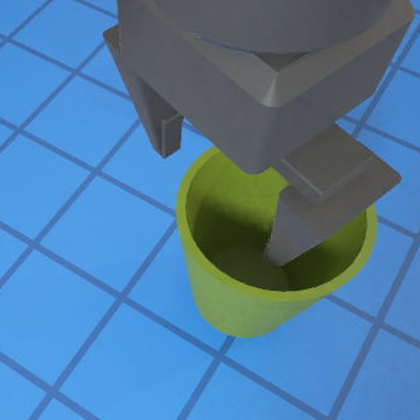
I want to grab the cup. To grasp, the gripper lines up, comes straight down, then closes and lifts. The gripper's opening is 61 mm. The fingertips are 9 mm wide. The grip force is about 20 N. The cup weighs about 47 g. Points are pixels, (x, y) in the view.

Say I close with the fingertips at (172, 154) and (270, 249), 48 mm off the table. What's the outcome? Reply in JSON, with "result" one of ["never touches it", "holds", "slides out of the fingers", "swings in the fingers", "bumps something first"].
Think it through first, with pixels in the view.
Way in: clear.
The fingers overlap it by 22 mm from their tips.
Width at the pads: 7 mm
Once gripped, the pads press on it about 10° from head-on.
Weight: about 47 g
Center of mass: (255, 258), 32 mm horizontally from the middle of where it's gripped
The pads can hold that.
Answer: {"result": "holds"}
